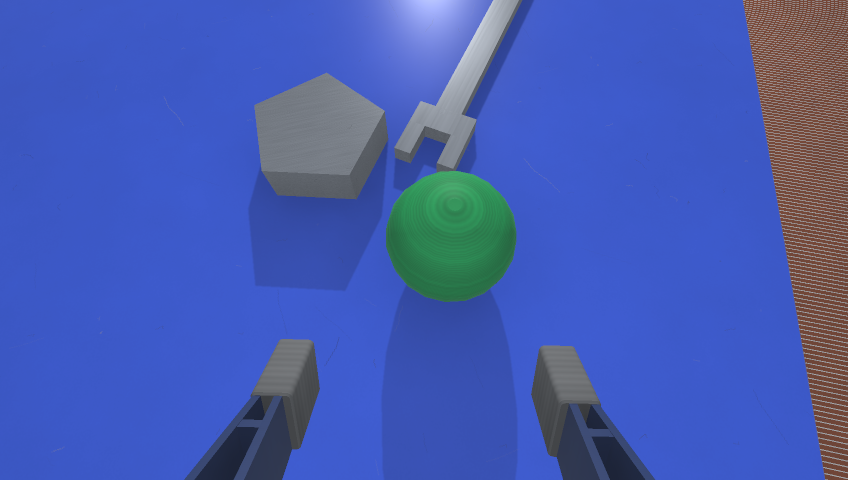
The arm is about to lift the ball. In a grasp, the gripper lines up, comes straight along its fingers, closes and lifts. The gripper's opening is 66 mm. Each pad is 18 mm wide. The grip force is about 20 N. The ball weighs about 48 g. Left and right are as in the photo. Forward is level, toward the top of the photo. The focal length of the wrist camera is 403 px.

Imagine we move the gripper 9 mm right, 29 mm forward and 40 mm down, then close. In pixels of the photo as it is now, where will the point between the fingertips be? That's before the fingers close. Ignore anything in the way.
(447, 308)

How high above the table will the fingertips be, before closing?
11 mm

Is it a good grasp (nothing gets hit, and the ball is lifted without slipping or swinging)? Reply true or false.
false

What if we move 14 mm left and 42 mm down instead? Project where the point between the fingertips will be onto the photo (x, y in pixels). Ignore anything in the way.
(391, 381)

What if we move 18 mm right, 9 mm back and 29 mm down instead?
(476, 404)
